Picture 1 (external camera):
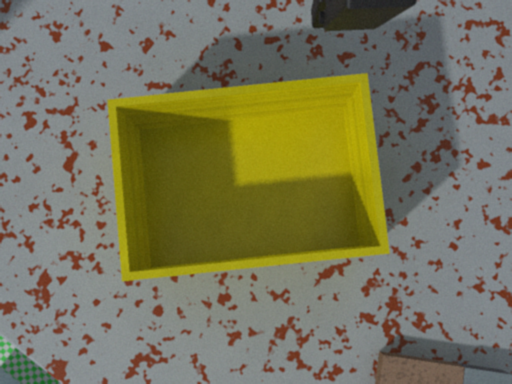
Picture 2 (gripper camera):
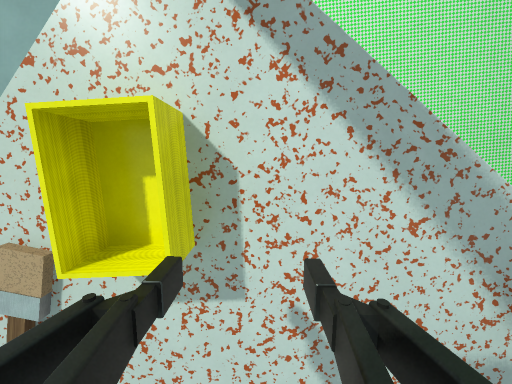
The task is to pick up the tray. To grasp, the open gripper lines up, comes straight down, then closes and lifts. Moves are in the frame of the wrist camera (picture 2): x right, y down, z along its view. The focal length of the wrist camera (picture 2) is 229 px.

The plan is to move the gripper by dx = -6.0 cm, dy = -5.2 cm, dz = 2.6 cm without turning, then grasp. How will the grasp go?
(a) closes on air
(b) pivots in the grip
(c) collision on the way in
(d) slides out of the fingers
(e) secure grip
a

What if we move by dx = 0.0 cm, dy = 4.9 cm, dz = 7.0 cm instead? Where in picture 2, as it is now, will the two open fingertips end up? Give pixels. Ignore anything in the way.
(207, 299) and (287, 300)

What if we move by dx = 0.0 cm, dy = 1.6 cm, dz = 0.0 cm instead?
(182, 297) and (303, 300)

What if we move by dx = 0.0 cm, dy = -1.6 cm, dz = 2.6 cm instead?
(194, 235) and (295, 236)

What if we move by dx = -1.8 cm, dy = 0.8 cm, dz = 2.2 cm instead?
(166, 272) and (270, 274)
